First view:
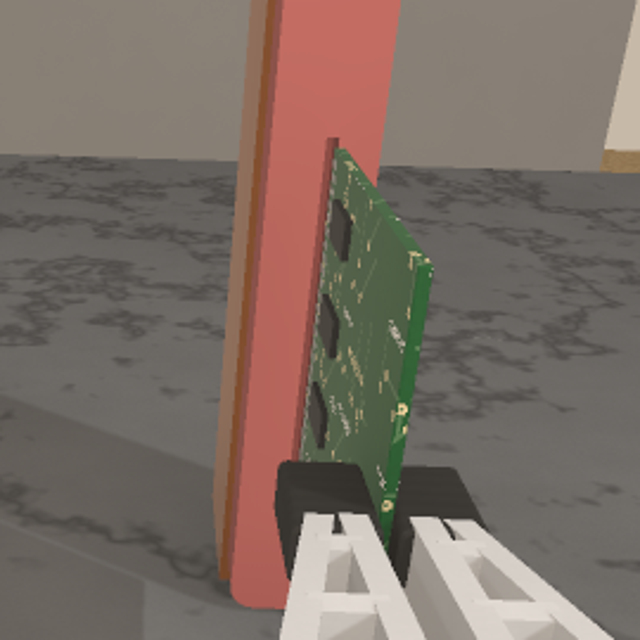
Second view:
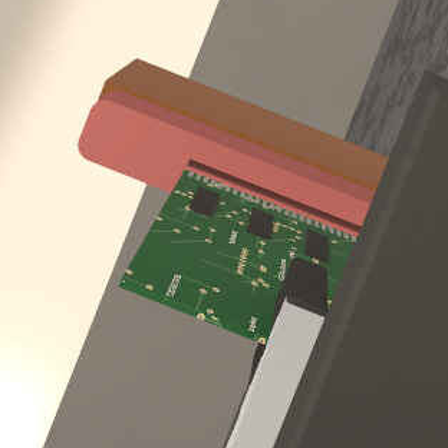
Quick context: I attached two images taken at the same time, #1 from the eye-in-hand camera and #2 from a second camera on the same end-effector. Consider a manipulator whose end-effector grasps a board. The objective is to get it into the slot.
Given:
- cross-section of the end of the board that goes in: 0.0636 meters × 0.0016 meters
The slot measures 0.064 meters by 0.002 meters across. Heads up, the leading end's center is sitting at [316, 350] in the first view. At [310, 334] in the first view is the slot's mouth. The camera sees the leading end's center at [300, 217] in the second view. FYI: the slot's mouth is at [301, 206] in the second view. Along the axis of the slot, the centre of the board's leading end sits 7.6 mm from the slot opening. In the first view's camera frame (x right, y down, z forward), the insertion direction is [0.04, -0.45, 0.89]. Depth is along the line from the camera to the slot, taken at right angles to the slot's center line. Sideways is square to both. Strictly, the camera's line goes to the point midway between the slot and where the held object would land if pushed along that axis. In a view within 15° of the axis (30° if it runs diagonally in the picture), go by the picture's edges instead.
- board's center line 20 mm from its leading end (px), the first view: [333, 398]
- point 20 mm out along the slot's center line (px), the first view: [326, 378]
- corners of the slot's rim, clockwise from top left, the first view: [326, 142], [339, 142], [297, 499], [286, 498]
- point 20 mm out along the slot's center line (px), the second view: [298, 237]
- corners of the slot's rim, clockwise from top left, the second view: [192, 159], [412, 246], [409, 253], [189, 166]
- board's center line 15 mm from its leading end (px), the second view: [297, 241]
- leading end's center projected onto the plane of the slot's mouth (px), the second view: [301, 206]
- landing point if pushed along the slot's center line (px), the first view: [310, 334]

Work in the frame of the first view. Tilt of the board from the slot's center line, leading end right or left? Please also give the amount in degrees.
0 degrees

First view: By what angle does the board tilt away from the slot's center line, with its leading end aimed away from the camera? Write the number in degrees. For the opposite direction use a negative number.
0

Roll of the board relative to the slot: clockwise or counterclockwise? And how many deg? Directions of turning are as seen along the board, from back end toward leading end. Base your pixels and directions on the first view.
0 degrees

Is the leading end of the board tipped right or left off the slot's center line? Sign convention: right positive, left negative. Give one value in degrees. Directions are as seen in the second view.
0

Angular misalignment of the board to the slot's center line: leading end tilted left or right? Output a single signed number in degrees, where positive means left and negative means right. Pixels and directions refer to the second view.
0
